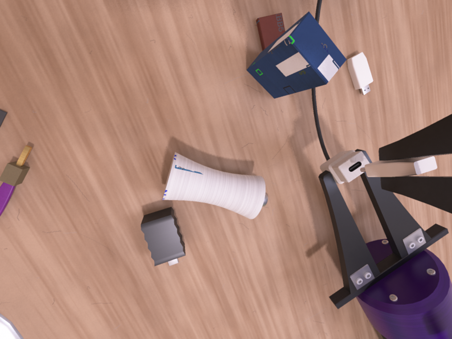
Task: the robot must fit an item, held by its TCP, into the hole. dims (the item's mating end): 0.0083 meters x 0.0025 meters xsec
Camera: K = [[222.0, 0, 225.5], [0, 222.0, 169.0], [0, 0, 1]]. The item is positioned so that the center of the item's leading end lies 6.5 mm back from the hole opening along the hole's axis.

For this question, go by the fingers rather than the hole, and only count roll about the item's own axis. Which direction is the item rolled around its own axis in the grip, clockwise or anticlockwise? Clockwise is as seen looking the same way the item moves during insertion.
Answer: Anticlockwise
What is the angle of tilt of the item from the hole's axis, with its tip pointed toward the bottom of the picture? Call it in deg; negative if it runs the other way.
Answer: +2
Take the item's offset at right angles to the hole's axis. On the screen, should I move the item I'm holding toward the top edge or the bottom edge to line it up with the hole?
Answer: top
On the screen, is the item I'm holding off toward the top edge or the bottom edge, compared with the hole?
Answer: bottom
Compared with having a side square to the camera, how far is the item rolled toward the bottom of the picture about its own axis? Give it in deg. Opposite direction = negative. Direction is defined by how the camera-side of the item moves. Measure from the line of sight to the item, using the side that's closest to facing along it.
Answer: +12
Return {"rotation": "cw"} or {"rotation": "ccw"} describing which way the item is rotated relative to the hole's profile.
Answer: {"rotation": "cw"}
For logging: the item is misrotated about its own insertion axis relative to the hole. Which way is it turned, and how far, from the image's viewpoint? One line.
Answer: clockwise 19 degrees
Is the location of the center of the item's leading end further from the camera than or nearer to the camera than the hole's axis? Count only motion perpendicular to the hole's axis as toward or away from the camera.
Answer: Further
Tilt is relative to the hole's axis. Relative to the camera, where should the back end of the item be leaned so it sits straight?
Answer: Toward the camera
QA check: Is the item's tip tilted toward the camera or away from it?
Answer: The tip is tilted 9° toward the camera.
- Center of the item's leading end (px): (365, 168)
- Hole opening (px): (355, 166)
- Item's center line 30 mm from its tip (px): (417, 165)
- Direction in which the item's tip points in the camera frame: [-0.17, 0.04, 0.98]
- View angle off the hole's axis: 31°
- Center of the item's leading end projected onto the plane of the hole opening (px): (358, 168)
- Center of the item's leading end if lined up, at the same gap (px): (361, 166)
